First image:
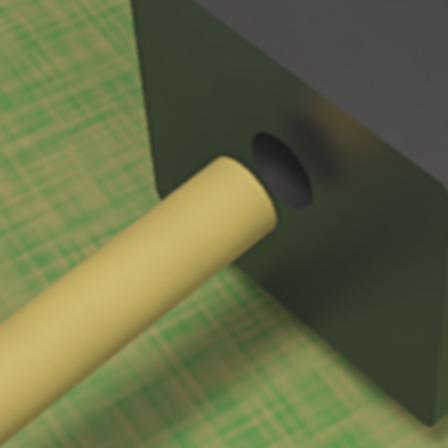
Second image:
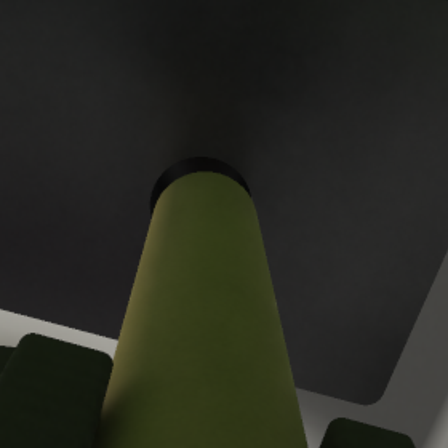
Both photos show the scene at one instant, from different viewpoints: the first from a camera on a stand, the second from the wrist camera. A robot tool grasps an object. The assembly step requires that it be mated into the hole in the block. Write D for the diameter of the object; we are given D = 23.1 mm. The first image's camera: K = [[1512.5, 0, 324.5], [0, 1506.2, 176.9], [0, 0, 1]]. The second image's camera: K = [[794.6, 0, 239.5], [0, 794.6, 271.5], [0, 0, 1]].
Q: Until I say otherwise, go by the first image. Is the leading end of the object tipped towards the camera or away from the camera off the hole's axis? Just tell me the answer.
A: towards
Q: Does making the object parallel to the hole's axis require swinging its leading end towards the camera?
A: no
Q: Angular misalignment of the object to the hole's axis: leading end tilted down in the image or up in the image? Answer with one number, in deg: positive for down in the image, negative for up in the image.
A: -3
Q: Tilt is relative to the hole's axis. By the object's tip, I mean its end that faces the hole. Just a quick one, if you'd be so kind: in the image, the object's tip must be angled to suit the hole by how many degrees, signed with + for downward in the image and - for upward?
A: +3°
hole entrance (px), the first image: (281, 171)
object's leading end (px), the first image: (244, 194)
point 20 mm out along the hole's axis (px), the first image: (224, 211)
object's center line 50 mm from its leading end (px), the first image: (96, 310)
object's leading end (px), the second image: (205, 223)
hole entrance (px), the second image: (201, 206)
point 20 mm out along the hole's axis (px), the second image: (200, 235)
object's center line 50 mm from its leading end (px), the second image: (203, 304)
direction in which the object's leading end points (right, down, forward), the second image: [-0.03, -0.32, 0.95]
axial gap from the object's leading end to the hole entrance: 0.012 m
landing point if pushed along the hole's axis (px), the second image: (205, 206)
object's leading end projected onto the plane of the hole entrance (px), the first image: (279, 170)
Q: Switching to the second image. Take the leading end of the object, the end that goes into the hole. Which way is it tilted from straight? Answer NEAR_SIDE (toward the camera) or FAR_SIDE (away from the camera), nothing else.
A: FAR_SIDE
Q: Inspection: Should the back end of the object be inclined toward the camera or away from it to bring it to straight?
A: The back end should be inclined 4° away from the camera.
